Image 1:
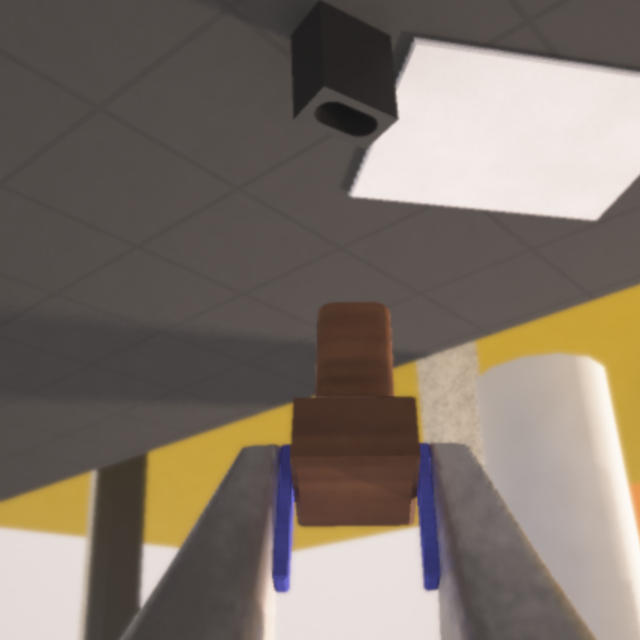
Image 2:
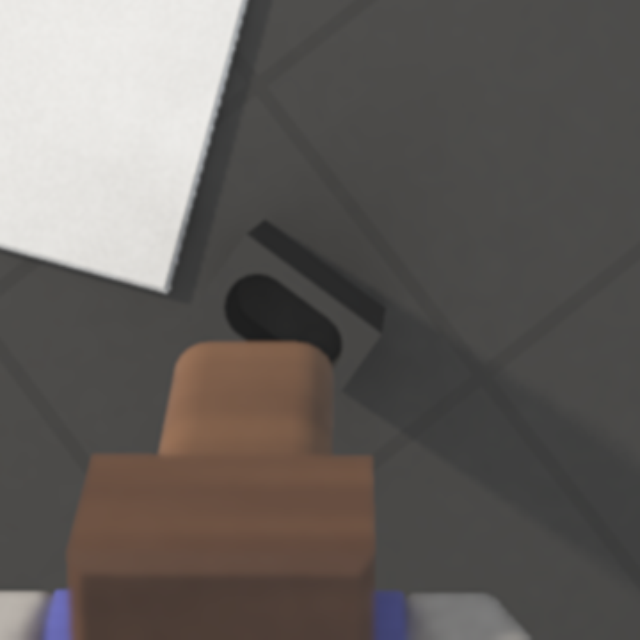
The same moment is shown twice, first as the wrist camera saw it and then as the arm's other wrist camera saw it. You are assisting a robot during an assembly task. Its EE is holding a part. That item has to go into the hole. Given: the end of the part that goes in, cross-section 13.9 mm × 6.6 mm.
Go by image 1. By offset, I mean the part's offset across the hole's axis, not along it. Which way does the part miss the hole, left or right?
left

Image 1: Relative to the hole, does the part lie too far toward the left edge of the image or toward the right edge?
It lies too far toward the left edge.

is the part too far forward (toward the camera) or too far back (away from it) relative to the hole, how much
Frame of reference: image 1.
too far back, 2 mm

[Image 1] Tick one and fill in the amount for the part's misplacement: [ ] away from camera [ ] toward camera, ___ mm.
Away from camera, 2 mm

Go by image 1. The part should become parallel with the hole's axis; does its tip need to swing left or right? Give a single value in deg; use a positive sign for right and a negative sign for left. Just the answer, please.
-2

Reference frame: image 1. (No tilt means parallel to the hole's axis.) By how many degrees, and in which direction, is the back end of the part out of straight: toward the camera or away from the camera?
20°, toward the camera

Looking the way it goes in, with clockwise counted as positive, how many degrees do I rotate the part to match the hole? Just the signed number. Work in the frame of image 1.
+35

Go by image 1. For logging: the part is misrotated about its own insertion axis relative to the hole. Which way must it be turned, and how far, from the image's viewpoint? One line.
clockwise 35 degrees
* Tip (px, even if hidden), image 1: (353, 311)
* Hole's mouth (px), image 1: (346, 119)
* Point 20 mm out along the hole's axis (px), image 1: (351, 198)
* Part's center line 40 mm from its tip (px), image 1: (355, 487)
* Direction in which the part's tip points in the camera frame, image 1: [-0.01, -0.73, 0.69]
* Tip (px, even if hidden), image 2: (254, 371)
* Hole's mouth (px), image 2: (283, 326)
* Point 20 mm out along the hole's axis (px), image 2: (267, 352)
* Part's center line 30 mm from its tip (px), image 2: (233, 580)
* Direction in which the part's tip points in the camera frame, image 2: [-0.01, -0.26, 0.97]
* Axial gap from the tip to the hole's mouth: 45 mm
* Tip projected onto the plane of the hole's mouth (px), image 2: (291, 308)
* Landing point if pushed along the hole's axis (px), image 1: (342, 126)

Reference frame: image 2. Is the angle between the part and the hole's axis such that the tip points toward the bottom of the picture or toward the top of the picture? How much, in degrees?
Up, 20 degrees

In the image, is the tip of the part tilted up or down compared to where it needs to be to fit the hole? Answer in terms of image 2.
up
